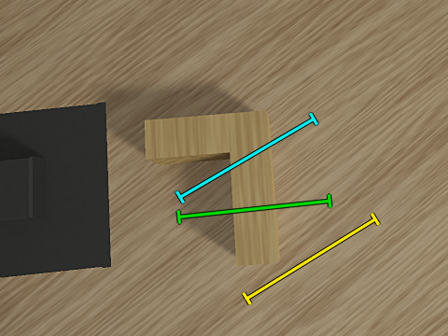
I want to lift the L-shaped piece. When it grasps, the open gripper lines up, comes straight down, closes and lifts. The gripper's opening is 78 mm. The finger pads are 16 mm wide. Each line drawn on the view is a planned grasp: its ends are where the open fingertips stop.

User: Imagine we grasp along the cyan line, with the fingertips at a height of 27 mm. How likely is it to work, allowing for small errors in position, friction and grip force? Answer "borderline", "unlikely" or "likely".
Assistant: unlikely
